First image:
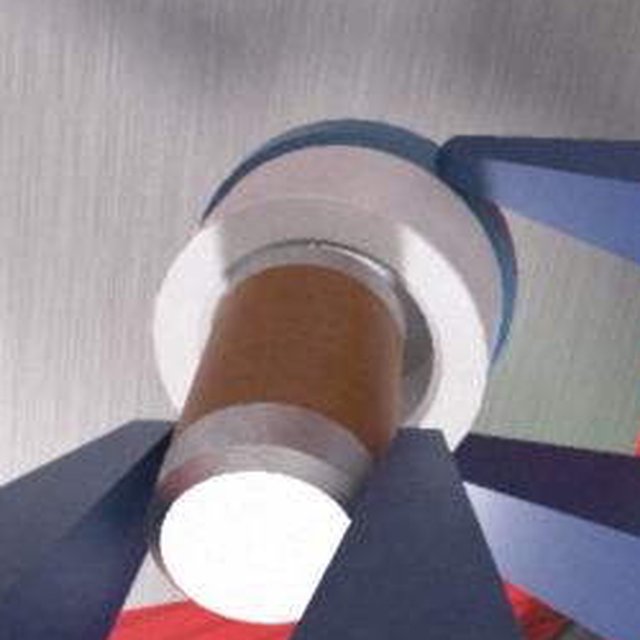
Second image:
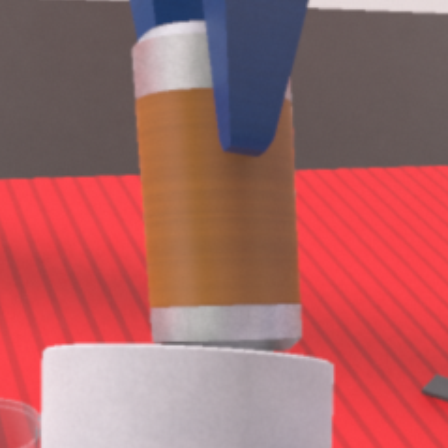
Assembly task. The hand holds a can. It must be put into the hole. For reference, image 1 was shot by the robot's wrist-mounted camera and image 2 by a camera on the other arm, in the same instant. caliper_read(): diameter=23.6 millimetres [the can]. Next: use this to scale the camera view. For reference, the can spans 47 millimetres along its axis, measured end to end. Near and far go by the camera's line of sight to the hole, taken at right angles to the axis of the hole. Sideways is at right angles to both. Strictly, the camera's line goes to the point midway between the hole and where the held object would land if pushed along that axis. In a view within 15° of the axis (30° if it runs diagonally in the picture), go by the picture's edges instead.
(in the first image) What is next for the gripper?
Swing the can's back end 8° to the left and 3° toward the viewer, pivoting on its leading end. Move the can 3 mm to the right and 5 mm away from the viewer. Then guide it straight in.

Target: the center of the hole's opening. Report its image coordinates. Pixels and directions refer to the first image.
(320, 354)

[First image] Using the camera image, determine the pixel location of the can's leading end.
(314, 319)

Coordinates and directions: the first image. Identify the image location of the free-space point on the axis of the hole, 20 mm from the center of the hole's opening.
(284, 423)

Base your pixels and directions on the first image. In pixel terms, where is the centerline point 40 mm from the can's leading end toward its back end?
(271, 505)

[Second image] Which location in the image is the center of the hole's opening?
(192, 358)

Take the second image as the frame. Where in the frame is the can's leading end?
(228, 351)

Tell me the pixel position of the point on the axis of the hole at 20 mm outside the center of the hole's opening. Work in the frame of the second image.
(195, 231)

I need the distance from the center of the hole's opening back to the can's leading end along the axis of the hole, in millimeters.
2 mm

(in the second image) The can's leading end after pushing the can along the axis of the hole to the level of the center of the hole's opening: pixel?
(228, 361)

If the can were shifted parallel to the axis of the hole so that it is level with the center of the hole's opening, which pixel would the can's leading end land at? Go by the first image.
(317, 314)
